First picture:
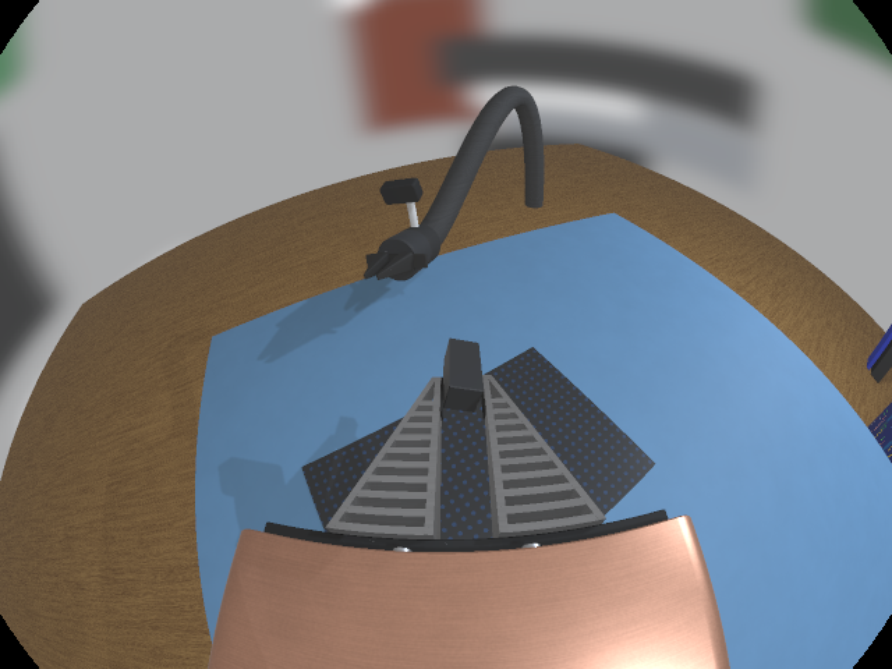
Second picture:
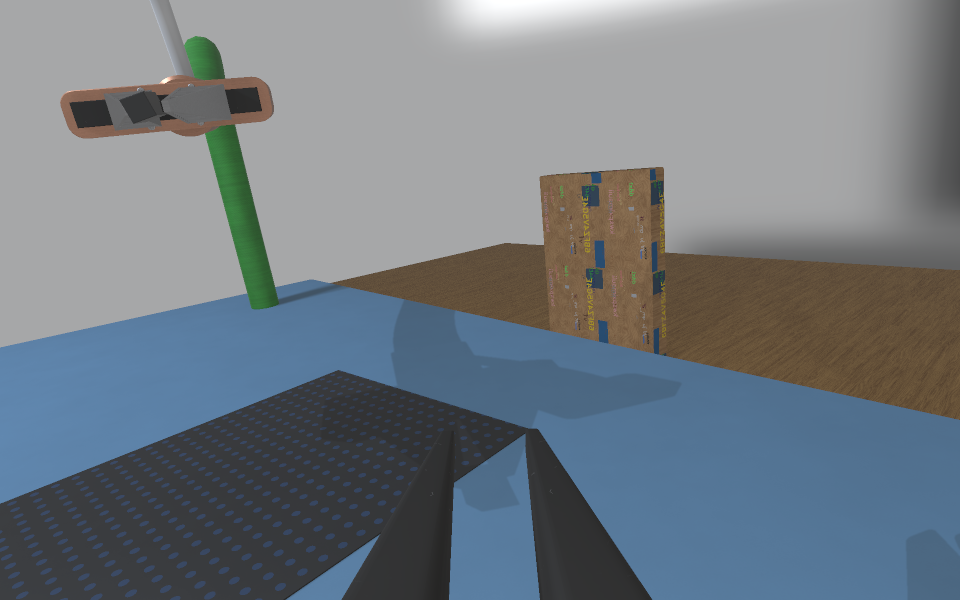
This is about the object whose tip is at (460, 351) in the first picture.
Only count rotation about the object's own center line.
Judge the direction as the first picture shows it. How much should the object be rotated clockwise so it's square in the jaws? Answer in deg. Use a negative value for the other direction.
-15
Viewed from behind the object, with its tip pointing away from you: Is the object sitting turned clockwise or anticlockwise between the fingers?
clockwise
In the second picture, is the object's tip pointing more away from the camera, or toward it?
toward
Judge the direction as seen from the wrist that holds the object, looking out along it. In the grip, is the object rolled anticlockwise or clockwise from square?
clockwise
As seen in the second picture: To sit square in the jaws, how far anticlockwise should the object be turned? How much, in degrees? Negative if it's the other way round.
-15
